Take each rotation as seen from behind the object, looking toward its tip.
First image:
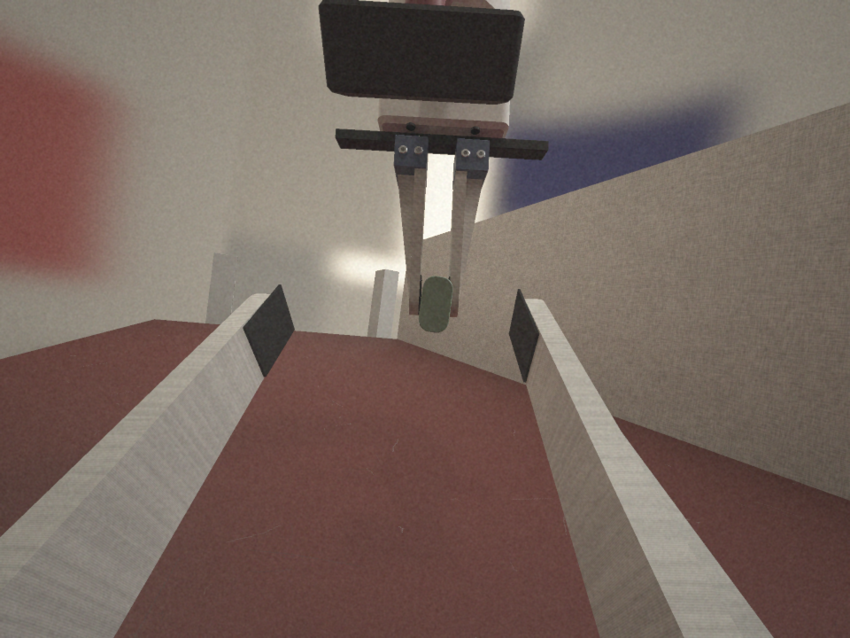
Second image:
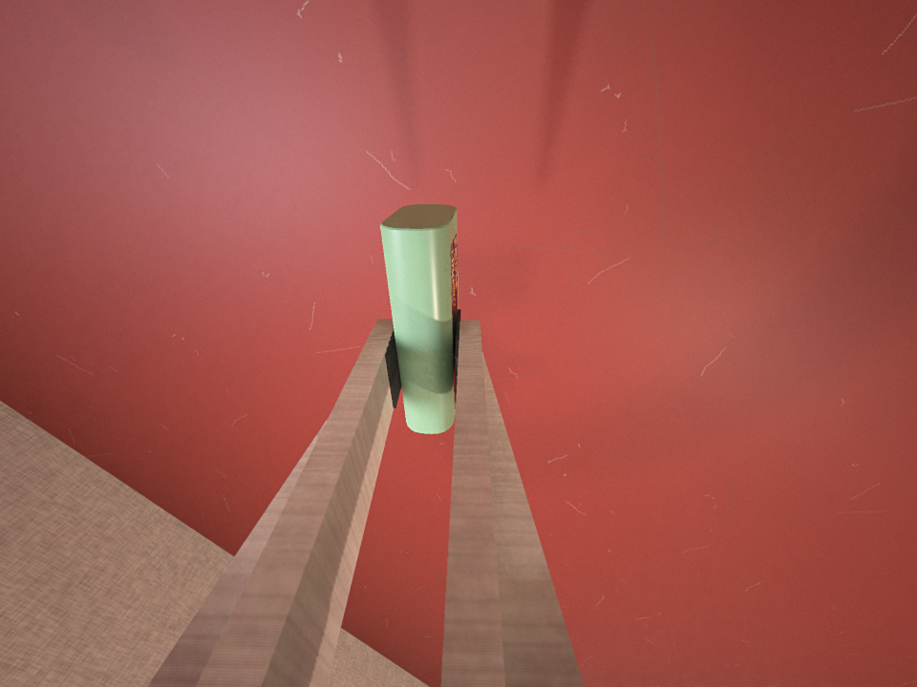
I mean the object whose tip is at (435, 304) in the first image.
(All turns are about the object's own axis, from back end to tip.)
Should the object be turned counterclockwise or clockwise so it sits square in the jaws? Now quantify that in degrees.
Clockwise, 4 degrees

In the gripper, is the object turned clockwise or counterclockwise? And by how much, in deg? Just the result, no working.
Counterclockwise, 4 degrees
